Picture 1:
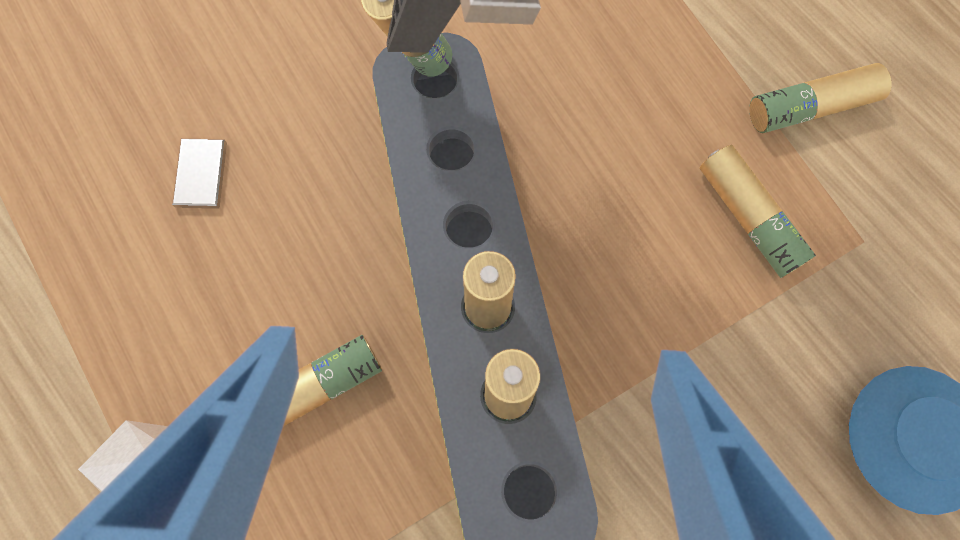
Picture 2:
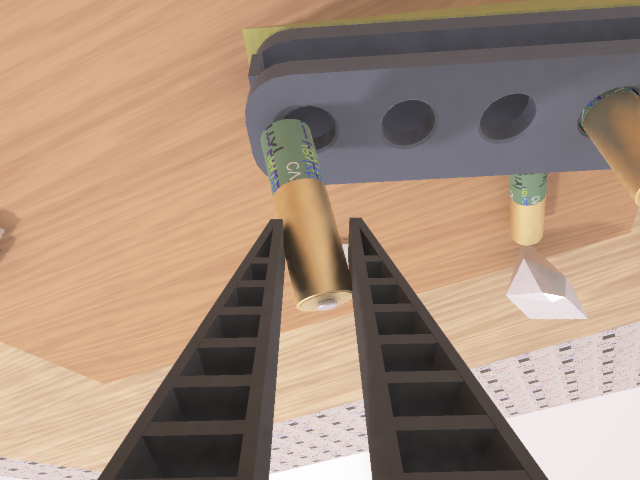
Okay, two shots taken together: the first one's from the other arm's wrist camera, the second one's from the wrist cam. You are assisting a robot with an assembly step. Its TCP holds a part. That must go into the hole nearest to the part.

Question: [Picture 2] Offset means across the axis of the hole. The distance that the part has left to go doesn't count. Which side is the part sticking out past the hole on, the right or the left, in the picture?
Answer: left
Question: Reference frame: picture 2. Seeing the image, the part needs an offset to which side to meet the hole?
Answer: The right
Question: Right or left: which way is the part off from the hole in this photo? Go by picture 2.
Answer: It's off to the left.
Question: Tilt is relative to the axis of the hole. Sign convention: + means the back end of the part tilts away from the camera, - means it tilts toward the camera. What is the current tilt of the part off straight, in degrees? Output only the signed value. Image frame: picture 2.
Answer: +14
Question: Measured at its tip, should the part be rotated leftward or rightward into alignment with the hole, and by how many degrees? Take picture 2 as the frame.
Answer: Rightward, 13°
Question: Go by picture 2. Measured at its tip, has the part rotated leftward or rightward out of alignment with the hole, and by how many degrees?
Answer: Leftward, 13°
